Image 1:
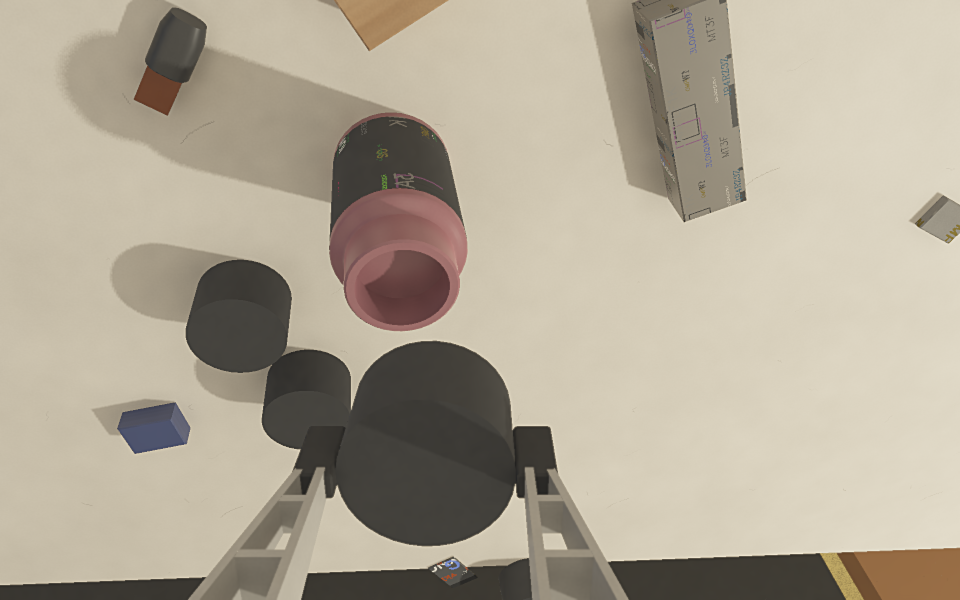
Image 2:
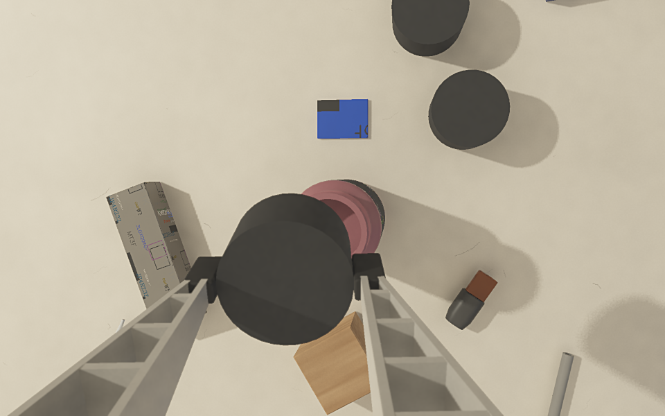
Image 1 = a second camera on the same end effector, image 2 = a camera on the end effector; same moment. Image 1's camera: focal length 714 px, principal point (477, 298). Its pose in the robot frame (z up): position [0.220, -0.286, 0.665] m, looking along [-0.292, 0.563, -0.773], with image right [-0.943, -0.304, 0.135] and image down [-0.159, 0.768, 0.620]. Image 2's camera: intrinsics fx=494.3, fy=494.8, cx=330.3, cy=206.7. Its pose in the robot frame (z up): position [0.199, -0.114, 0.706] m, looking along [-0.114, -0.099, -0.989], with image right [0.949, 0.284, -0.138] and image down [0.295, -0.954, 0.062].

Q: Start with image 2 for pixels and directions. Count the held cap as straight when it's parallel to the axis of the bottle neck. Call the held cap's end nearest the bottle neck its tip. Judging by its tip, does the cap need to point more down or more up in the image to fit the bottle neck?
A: down

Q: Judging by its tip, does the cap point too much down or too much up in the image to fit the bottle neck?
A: up

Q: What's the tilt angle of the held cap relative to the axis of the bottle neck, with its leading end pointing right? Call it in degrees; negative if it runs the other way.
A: -7.8

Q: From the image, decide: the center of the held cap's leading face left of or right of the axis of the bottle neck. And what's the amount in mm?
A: left, 5.3 mm

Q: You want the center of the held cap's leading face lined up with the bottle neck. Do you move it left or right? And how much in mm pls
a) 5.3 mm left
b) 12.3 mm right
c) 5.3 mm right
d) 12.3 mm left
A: c
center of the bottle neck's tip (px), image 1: (402, 289)
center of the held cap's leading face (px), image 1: (432, 409)
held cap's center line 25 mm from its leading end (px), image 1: (426, 466)
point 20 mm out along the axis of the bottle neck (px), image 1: (406, 328)
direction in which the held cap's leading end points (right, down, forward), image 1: [0.00, -0.41, 0.91]
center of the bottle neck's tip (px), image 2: (327, 232)
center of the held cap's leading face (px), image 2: (291, 248)
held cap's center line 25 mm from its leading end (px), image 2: (286, 280)
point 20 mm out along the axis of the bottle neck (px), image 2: (321, 237)
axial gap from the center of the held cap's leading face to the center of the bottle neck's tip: 54.2 mm
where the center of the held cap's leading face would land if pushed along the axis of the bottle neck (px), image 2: (316, 232)
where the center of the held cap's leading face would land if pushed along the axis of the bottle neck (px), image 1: (418, 288)
